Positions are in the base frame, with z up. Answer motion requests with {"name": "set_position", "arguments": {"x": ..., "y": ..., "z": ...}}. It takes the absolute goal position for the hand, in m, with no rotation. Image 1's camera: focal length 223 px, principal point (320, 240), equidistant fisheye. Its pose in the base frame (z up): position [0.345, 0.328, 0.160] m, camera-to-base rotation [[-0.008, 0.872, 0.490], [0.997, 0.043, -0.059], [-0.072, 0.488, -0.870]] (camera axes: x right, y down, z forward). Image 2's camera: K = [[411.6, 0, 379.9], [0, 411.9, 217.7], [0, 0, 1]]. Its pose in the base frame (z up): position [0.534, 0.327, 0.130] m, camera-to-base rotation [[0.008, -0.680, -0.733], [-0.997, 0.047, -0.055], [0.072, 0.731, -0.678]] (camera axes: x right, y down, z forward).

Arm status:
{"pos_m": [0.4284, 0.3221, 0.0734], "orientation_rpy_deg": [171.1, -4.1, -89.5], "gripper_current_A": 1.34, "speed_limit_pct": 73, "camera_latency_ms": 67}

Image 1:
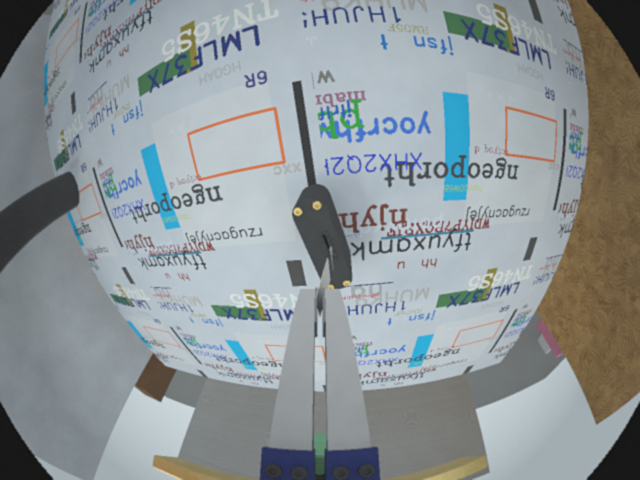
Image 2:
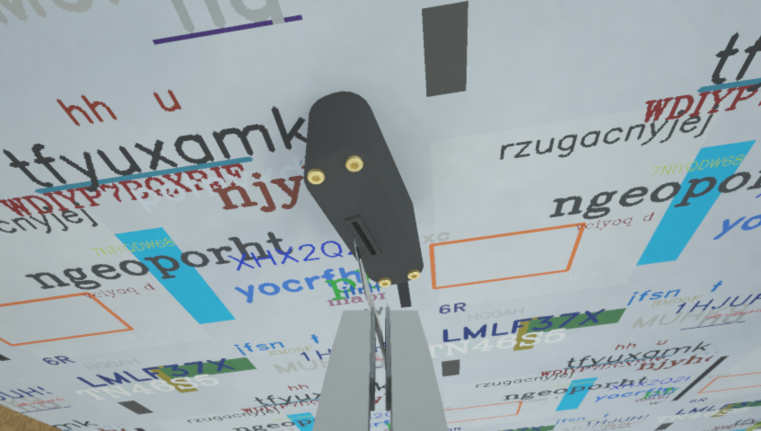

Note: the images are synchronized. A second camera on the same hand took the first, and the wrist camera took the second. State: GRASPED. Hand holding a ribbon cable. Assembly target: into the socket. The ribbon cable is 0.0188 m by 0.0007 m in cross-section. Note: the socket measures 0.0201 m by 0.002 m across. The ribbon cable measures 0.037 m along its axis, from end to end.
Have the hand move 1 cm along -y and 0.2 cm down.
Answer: {"name": "set_position", "arguments": {"x": 0.4284, "y": 0.3121, "z": 0.0714}}
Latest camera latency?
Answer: 67 ms
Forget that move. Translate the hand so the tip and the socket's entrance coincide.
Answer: {"name": "set_position", "arguments": {"x": 0.4273, "y": 0.3195, "z": 0.0636}}
